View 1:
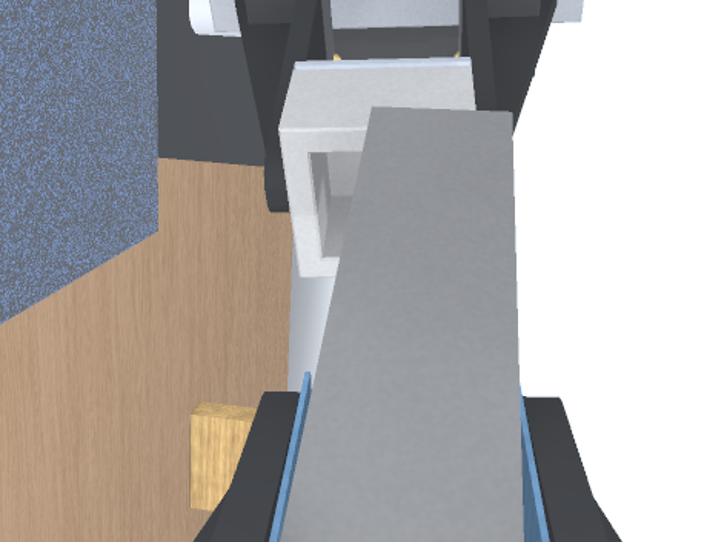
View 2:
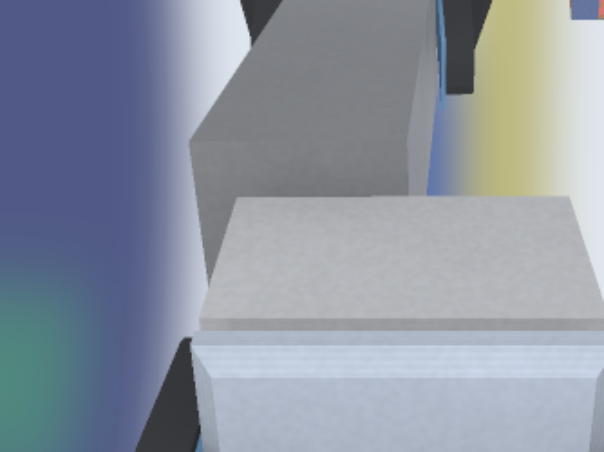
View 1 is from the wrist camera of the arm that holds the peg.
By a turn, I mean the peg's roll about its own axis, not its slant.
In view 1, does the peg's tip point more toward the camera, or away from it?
away
